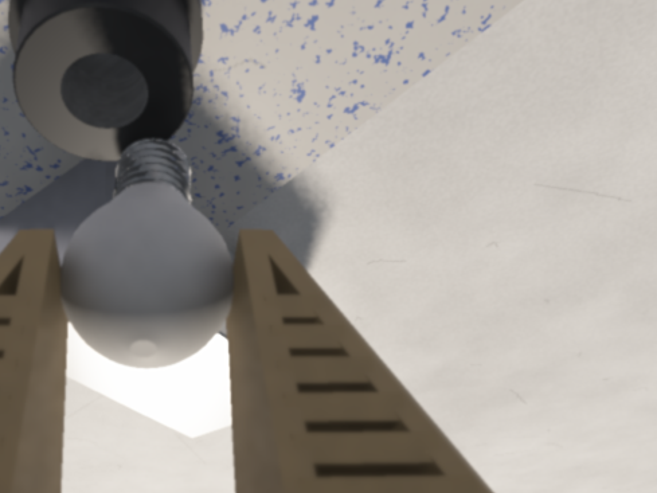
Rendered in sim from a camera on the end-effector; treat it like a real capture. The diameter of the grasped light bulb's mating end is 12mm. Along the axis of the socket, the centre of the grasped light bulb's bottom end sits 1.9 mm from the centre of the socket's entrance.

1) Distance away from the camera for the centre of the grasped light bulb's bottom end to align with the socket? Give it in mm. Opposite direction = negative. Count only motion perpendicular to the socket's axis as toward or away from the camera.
-12
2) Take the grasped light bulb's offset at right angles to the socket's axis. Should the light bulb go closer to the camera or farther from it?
Closer
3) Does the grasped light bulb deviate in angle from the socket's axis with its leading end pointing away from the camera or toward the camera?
away
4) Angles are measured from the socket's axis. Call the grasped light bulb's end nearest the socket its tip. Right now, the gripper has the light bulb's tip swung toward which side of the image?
Right
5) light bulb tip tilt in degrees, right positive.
3
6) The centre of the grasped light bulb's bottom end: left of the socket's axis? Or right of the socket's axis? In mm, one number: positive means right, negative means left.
8
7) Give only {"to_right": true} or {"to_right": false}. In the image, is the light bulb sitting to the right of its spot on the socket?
{"to_right": true}
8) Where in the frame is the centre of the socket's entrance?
(104, 93)
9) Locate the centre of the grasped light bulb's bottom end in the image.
(153, 169)
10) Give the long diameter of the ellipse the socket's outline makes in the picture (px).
88
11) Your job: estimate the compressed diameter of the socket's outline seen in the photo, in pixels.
75
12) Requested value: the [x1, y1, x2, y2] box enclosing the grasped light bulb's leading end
[117, 137, 189, 199]
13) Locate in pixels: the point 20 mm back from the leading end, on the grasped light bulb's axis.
(149, 253)
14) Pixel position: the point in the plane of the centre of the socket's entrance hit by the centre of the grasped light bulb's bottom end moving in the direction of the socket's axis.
(153, 161)
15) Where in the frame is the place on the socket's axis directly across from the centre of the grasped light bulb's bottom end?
(103, 101)
